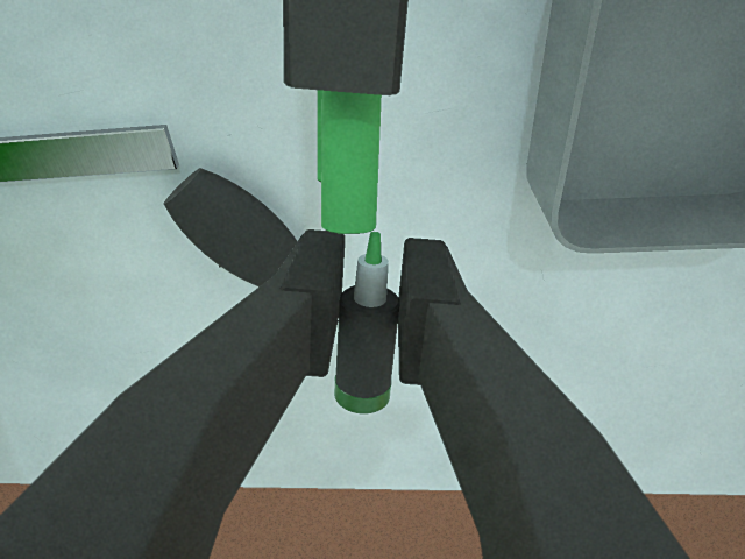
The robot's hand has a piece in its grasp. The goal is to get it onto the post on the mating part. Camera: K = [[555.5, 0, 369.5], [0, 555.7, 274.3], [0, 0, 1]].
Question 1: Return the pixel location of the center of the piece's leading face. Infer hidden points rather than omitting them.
(348, 227)
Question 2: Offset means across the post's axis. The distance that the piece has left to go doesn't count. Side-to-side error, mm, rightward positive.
-6.3 mm
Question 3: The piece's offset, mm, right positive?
-6.3 mm
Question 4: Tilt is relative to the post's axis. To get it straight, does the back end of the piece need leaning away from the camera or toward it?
Toward the camera
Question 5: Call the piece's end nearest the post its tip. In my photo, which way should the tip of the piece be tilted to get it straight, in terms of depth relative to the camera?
Away from the camera
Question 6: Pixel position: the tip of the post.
(375, 233)
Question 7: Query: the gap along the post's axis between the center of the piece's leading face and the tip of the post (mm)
3.5 mm
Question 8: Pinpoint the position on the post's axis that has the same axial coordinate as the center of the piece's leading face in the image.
(376, 220)
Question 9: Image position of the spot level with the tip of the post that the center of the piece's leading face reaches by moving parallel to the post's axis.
(347, 240)
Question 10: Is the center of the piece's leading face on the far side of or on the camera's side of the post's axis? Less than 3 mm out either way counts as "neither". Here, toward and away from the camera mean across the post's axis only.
Camera's side
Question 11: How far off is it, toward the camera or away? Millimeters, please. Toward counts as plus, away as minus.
+4.8 mm
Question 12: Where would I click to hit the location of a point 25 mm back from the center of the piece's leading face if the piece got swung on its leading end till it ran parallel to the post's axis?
(354, 117)
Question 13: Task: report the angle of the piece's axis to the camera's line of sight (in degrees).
76°
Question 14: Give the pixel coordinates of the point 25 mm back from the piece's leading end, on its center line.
(351, 113)
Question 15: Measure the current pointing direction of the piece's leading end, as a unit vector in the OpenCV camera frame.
[-0.04, 0.94, 0.33]
